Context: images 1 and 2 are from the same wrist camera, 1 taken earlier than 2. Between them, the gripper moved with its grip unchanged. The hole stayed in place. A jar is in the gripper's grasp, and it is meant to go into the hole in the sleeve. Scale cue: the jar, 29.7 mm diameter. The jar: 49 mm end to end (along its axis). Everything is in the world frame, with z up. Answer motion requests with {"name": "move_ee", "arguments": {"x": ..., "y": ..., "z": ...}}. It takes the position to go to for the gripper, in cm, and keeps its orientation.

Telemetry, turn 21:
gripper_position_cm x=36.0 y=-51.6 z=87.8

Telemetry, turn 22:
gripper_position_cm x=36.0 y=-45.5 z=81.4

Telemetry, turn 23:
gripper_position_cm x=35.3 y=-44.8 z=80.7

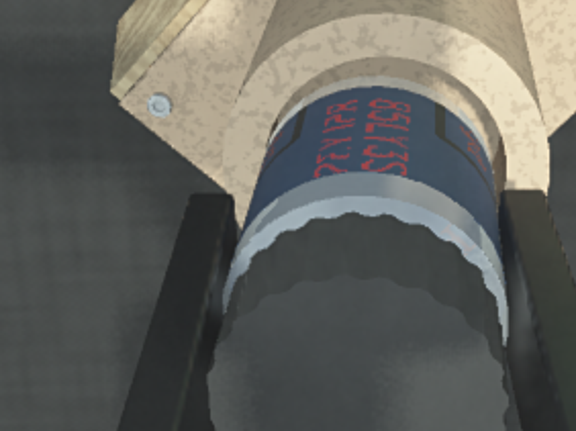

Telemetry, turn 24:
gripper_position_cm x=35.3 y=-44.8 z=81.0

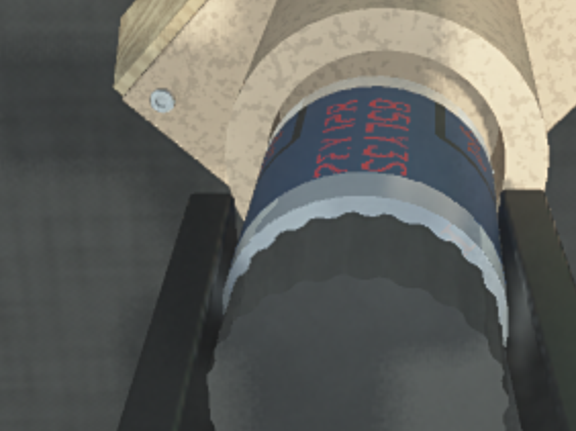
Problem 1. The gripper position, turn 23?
x=35.3 y=-44.8 z=80.7
